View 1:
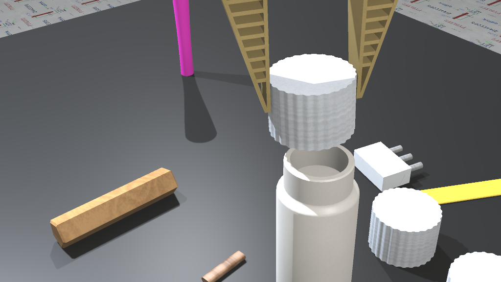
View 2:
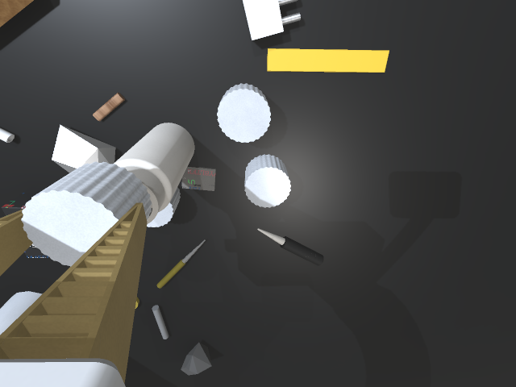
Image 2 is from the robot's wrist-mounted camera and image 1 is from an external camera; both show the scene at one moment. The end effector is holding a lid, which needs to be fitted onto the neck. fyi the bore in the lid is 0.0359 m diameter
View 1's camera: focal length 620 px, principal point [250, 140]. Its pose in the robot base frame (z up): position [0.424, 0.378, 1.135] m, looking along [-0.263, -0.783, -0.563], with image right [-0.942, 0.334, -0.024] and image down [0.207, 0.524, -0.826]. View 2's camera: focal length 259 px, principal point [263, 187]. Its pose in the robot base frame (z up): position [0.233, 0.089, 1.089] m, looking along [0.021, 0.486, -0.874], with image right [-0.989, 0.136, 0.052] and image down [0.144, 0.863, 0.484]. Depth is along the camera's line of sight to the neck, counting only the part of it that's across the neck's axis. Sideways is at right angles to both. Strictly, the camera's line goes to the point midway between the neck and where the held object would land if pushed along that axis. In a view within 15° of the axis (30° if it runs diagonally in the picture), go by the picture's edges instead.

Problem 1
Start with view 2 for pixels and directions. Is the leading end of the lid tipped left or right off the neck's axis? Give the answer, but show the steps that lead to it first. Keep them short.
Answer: Leading end at [110, 198]
20 mm back along its center line: [88, 221]
If it were straight, that would be at [90, 222]
The difference has a component of 2.1 px left
At about 2.46 px/mm, that's 2.1 / 2.46 = 0.9 mm
Its tail end leans asin(0.9 / 20) = 3° that way, so its leading end points right
Answer: Right
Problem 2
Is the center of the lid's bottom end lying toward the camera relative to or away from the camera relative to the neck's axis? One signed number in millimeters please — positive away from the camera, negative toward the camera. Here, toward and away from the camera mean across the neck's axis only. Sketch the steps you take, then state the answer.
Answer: View 2: leading end at [110, 198], neck at [127, 204]
View 1: leading end at [311, 126], neck at [319, 159]
Let g be the gap along the axis, d the offset away from view 2's camera, and s the offset to the right in view 2
s ≈ -8.1 mm
In view 2 it looks 1.9 mm out along the axis: 0.64 g + 0.77 d + 0.03 s = 1.9
In view 1 it looks 15.5 mm out along the axis: 0.81 g - 0.53 d - 0.25 s = 15.5
Solving: g = 12.0 mm, d = -7.2 mm
Answer: -7.2
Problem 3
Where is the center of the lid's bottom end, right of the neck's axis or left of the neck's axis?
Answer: Left
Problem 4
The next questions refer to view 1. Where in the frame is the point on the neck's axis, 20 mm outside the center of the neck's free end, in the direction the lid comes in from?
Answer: [320, 124]
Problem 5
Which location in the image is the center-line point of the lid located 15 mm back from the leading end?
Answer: [311, 100]
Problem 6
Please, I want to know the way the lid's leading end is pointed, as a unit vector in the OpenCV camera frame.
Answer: [0.07, 0.83, 0.55]
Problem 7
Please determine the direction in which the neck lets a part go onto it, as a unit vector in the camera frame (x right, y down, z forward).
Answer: [0.02, 0.83, 0.56]
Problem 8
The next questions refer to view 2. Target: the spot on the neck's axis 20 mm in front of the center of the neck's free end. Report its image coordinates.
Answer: [111, 225]
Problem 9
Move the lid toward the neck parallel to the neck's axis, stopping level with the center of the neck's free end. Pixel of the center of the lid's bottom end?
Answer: [120, 187]
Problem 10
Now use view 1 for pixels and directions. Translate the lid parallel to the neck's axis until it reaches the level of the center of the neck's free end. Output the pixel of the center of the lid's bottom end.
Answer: [310, 147]
